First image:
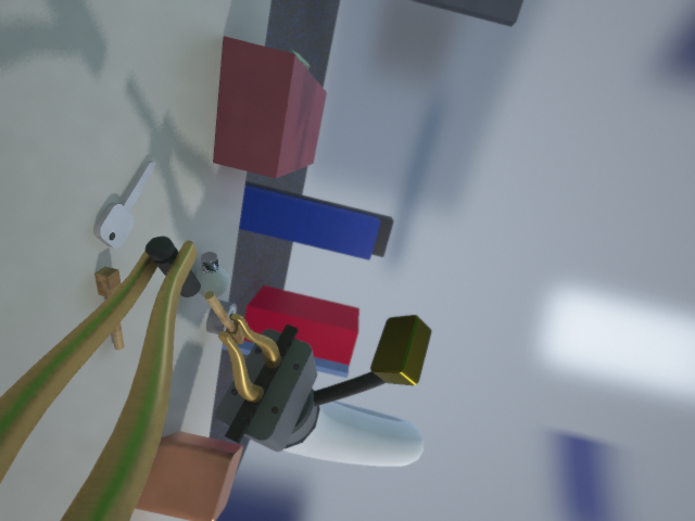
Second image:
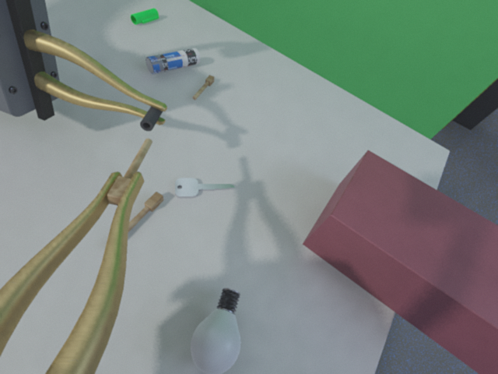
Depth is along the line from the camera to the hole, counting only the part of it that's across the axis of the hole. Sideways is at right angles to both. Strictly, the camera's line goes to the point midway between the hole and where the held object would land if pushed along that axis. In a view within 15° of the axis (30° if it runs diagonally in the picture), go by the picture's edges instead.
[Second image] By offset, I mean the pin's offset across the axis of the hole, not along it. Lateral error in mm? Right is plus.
6 mm
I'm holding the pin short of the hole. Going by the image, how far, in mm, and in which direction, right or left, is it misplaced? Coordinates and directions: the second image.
6 mm, right
